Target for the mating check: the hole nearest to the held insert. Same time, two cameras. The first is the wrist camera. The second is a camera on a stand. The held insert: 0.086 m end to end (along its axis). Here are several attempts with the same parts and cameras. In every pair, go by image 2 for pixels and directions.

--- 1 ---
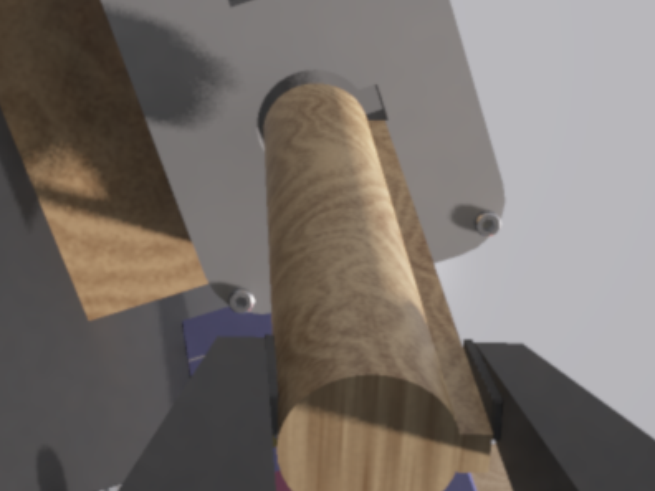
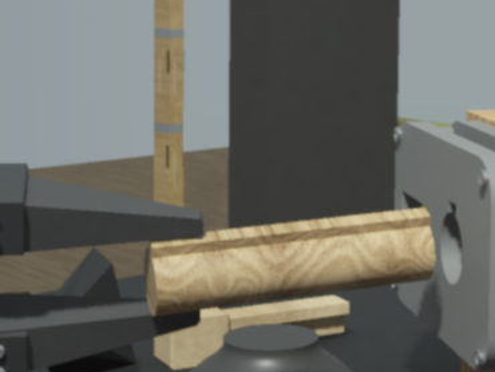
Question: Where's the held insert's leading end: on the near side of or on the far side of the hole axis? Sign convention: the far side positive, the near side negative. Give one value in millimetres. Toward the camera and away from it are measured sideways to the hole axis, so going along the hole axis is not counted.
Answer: +1.4
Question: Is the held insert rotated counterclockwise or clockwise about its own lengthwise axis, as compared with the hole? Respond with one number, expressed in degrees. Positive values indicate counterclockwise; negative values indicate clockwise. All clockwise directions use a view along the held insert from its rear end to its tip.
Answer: -20
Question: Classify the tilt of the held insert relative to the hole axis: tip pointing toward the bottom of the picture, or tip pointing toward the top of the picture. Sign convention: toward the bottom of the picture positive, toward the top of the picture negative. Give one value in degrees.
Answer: -4
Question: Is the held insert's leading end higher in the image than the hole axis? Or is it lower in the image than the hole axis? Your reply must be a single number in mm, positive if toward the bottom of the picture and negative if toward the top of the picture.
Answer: -0.3
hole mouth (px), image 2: (451, 248)
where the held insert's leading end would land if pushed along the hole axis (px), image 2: (449, 247)

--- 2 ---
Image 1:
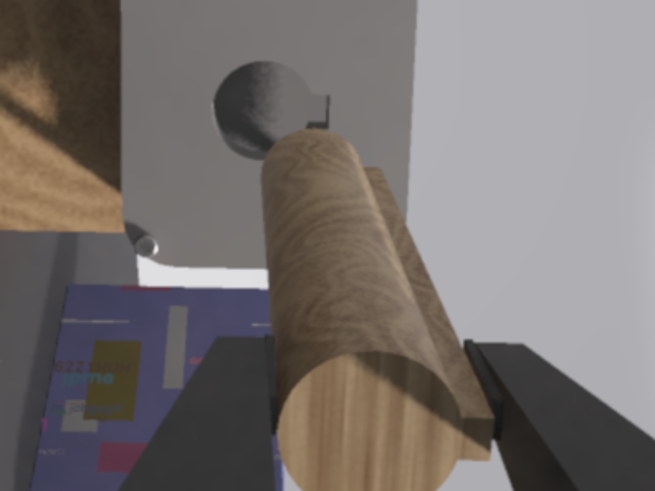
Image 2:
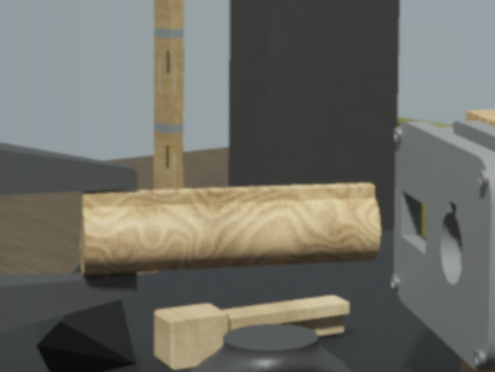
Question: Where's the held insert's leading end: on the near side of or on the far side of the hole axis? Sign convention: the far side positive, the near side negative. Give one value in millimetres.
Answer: -8.4
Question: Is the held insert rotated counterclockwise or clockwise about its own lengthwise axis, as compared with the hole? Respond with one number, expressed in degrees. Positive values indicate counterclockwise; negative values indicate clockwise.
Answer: -1
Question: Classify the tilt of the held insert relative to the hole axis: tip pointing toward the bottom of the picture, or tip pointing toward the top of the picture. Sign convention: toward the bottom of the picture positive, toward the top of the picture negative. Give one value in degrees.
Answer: 0
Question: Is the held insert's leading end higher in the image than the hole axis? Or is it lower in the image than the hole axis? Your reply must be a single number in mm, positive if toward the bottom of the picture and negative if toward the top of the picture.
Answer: -7.4
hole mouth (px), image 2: (451, 248)
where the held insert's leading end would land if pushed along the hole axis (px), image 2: (458, 224)

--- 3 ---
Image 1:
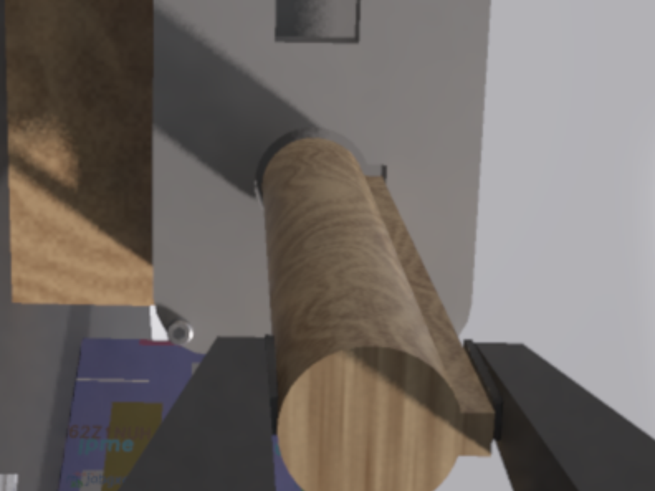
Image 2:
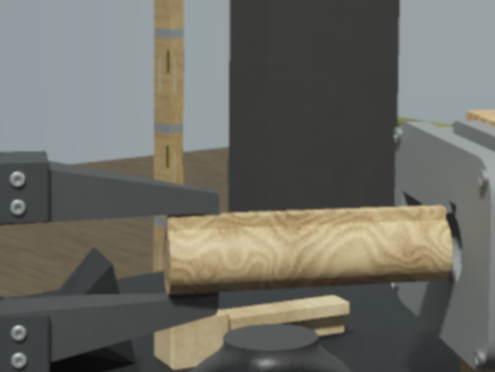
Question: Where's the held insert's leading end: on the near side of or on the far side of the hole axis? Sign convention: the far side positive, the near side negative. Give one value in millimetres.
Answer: 0.0
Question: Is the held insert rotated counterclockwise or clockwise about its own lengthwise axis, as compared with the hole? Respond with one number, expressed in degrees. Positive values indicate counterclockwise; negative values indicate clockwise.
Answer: 0
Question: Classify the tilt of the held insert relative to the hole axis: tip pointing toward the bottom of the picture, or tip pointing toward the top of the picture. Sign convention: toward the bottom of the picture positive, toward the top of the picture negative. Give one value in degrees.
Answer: 0
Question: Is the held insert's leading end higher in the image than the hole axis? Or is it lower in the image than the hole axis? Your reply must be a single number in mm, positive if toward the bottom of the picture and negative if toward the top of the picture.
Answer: 0.0
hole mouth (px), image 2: (451, 248)
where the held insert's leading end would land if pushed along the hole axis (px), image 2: (451, 248)

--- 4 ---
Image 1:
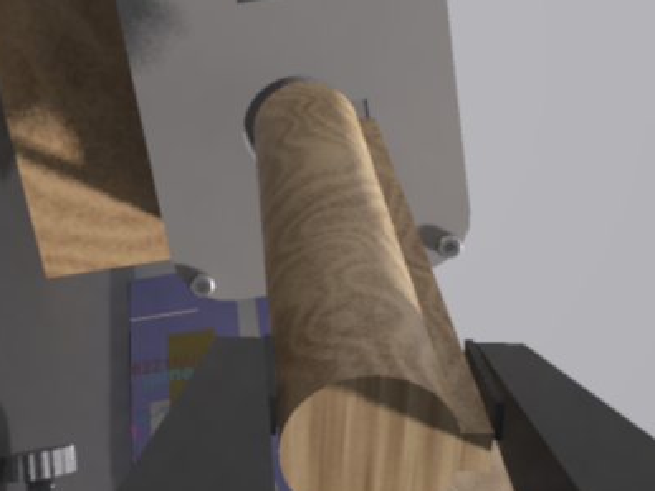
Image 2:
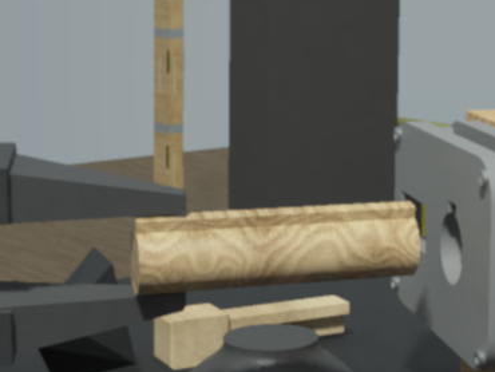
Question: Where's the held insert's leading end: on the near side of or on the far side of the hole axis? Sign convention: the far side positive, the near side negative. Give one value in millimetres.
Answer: +4.0
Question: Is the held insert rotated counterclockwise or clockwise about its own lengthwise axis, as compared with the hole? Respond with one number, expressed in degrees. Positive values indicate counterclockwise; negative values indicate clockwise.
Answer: -11
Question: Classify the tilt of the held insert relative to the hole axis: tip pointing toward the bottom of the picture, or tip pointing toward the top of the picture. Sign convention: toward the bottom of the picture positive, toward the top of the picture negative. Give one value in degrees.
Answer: -1
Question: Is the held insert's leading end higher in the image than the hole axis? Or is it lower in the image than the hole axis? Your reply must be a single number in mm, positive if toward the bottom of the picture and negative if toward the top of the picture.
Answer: -2.0
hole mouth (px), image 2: (451, 248)
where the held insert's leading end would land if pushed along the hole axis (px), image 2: (447, 242)

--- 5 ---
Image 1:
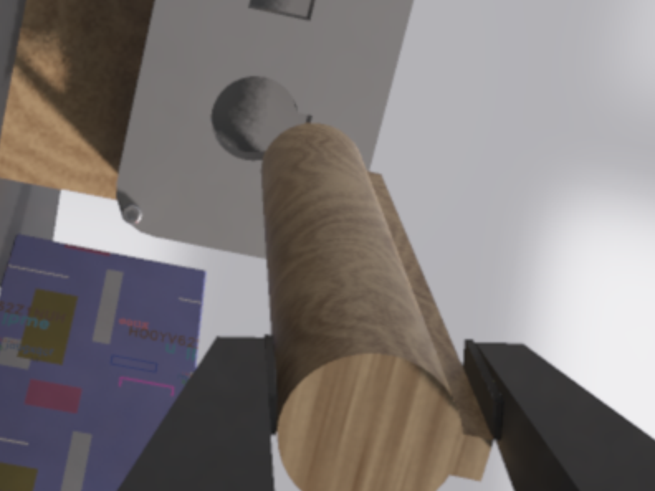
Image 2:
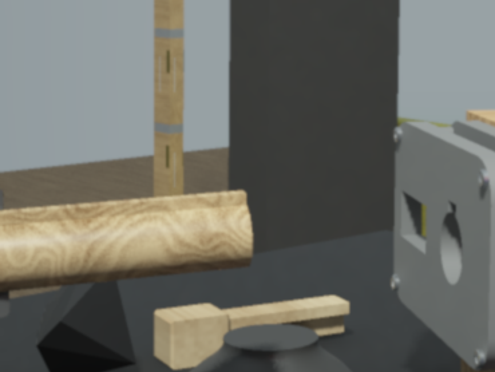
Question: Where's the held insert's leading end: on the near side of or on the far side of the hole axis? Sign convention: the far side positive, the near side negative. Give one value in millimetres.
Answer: +6.0
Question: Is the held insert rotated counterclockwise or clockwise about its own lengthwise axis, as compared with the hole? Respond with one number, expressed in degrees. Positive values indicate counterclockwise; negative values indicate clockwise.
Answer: 0
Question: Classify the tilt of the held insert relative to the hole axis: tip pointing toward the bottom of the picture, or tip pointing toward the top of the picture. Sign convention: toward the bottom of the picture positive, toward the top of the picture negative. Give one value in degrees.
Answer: -3
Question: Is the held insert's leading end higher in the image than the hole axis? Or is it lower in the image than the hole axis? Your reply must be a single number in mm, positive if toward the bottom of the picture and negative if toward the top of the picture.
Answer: -7.0
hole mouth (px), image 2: (451, 248)
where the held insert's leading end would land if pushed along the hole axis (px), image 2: (444, 226)
